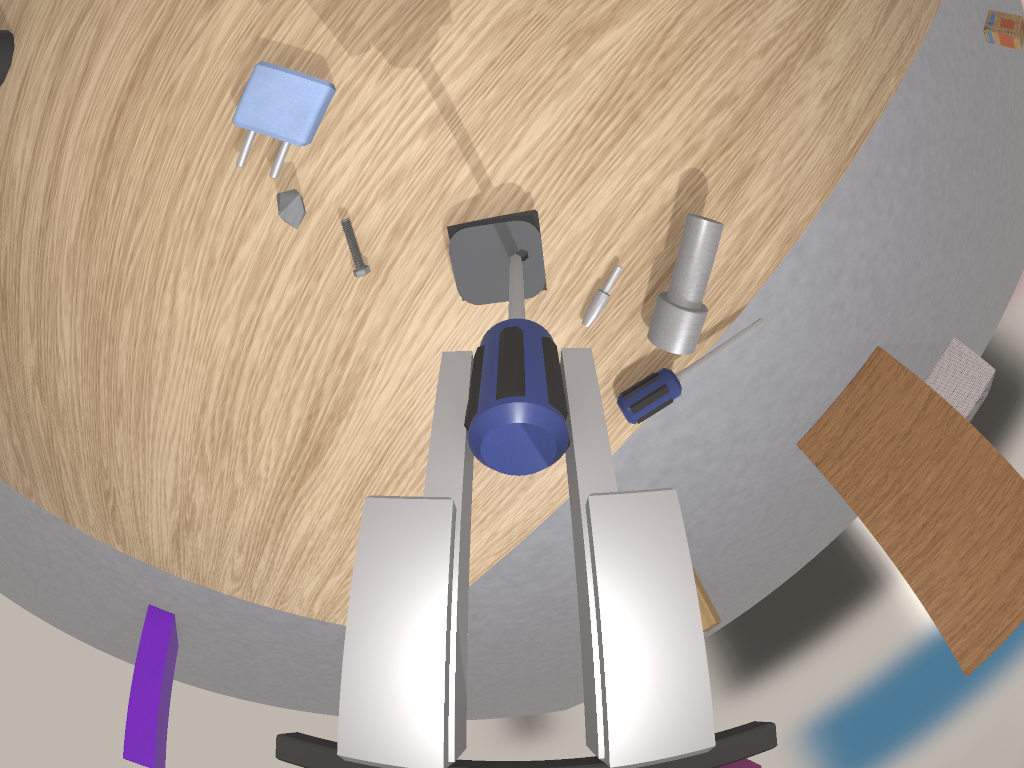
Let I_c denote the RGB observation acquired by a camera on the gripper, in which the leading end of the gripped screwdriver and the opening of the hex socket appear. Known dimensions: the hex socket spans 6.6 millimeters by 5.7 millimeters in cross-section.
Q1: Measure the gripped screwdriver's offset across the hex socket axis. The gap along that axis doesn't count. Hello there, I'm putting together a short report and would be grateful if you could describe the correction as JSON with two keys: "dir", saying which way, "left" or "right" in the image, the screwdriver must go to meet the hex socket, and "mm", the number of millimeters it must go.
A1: {"dir": "right", "mm": 3}
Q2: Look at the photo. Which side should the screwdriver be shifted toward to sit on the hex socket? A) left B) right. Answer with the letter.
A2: B
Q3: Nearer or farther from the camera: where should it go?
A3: nearer
